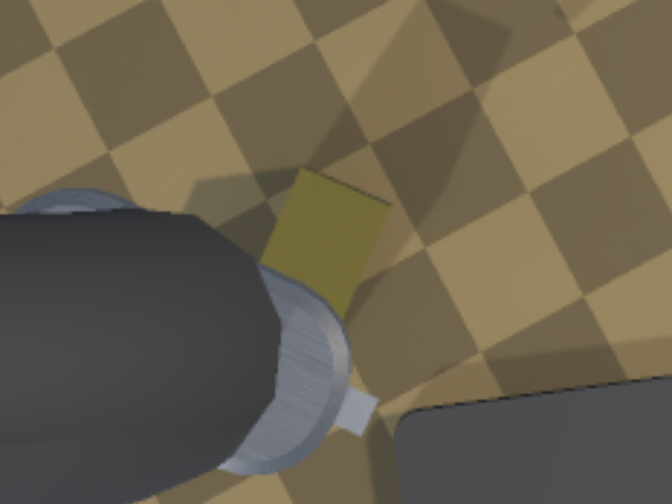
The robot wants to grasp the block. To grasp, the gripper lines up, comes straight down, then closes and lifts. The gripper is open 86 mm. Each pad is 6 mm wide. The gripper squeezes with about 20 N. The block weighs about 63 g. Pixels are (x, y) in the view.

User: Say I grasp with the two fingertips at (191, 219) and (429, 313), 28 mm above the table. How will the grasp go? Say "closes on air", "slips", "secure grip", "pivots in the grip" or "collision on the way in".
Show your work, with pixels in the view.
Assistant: Way in: clear.
The fingers overlap it by 9 mm from their tips.
Width at the pads: 32 mm
Once gripped, the pads press on it head-on.
Weight: about 63 g
Center of mass: (313, 264), 1 mm horizontally from the middle of where it's gripped
The pads can hold that.
Answer: secure grip
